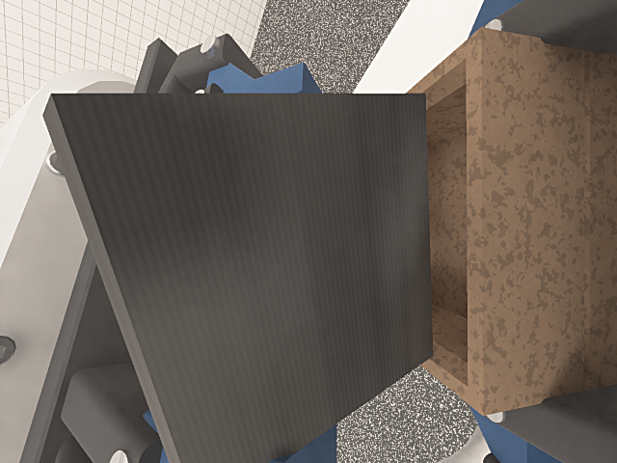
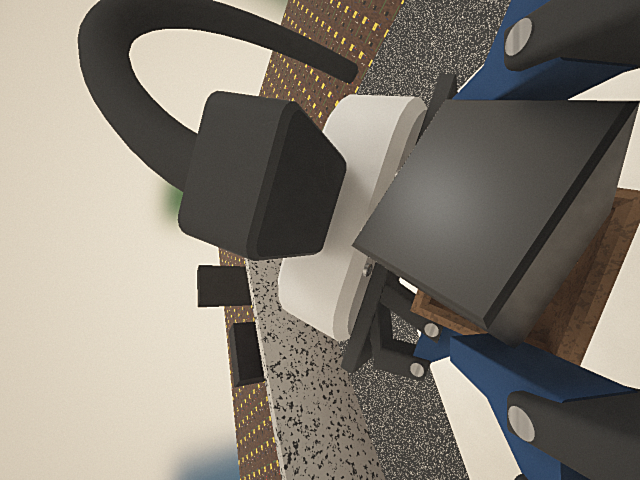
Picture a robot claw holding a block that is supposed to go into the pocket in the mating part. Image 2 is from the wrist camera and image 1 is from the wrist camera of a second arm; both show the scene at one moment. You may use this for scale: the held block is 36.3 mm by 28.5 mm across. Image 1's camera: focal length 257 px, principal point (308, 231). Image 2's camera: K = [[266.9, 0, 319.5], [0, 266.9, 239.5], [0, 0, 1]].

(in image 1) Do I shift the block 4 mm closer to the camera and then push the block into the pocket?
Not yet. That move goes the wrong way. Swing the block's back end 12° up in the image and 15° farther from the camera, pivoting on its leading end. Turn it 10° counterclockwise, as seen from its back end. Move the block 4 mm farther from the camera. Then push it straight in.

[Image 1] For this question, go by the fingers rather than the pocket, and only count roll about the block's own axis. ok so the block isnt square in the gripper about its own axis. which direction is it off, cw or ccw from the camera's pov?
cw

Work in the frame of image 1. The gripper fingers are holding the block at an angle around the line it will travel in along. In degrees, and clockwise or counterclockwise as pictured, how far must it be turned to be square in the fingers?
25 degrees, counterclockwise

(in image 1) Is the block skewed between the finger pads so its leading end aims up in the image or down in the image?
Up

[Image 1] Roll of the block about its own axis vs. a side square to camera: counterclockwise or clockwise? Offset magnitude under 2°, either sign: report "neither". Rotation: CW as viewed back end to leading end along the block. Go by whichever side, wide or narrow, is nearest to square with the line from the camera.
Clockwise
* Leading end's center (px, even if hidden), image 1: (364, 226)
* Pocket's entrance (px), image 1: (393, 225)
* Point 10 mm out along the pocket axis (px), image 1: (347, 226)
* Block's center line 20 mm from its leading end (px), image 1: (260, 257)
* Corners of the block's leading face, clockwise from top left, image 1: (314, 139), (424, 104), (431, 344), (333, 287)
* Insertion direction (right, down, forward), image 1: [0.98, -0.02, 0.22]
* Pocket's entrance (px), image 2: (510, 261)
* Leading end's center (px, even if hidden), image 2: (496, 255)
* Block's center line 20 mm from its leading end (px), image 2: (479, 224)
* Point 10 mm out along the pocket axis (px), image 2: (513, 260)
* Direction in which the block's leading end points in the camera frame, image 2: [0.63, 0.37, 0.69]
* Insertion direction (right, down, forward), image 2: [0.53, 0.10, 0.85]
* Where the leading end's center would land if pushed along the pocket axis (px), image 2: (495, 257)
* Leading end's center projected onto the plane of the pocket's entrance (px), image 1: (404, 225)
